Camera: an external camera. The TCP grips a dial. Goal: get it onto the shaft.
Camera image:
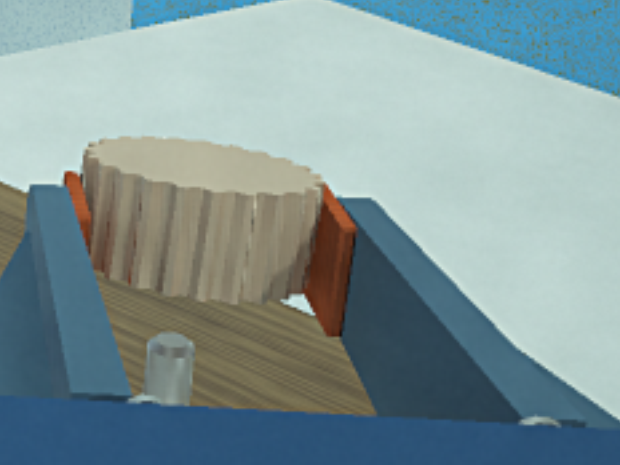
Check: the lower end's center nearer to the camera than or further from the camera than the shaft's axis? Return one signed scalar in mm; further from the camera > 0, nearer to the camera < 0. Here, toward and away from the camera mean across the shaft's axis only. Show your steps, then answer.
Lower end at (187,265), shaft at (172,339)
Gap along the axis ≈ 12.2 mm
Pushed straight on, it lands at (178,343)
Its miss has a component of 3.1 px nearer to the camera
Scale that way ≈ 3.44 px/mm
Offset = 3.1 / 3.44 = 0.9 mm
=> -0.9

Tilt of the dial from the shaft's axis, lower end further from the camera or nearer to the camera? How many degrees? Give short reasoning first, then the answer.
If it were straight, the dial would be seen about 64° from end-on
It's seen about 74° from end-on
Its back end leans 74 - 64 = 10° further from the camera, so its lower end points nearer to the camera
=> Nearer, 10 degrees

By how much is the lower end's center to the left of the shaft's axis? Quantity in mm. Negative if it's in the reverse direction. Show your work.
Lower end at (187,265), shaft at (172,339)
Gap along the axis ≈ 12.2 mm
Pushed straight on, it lands at (178,343)
Its miss has a component of 6.6 px to the right
Scale that way ≈ 7.43 px/mm
Offset = 6.6 / 7.43 = 0.9 mm
=> -0.9

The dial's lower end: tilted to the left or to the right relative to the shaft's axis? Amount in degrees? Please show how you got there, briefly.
Lower end at (187,265)
10 mm back along its center line: (197,195)
If it were straight, that would be at (194,198)
The difference has a component of 3.1 px to the right
At about 7.73 px/mm, that's 3.1 / 7.73 = 0.4 mm
Its back end leans asin(0.4 / 10) = 2° that way, so its lower end points to the left
=> Left, 2 degrees

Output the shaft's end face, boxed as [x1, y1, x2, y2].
[156, 332, 188, 347]

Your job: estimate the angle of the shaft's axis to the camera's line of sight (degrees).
61 degrees
